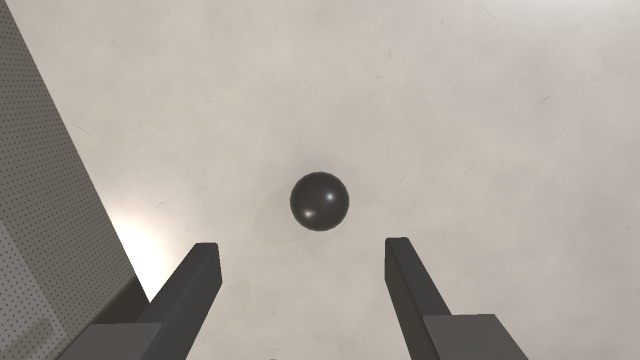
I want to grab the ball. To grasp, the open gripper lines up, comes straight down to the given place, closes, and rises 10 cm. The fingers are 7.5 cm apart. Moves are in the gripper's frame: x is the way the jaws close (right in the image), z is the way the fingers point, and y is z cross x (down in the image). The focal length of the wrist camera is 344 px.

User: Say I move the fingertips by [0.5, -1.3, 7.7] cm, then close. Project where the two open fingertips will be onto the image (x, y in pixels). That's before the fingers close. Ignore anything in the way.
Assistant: [259, 186] and [371, 183]

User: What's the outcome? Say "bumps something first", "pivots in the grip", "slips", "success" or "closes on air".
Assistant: success

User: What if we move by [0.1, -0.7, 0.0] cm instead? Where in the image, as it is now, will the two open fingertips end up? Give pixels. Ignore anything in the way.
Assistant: [222, 248] and [387, 243]

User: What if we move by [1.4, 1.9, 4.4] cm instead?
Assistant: [267, 253] and [393, 250]

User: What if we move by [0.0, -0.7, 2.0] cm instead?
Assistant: [230, 229] and [377, 225]

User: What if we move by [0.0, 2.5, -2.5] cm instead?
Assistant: [210, 347] and [393, 342]
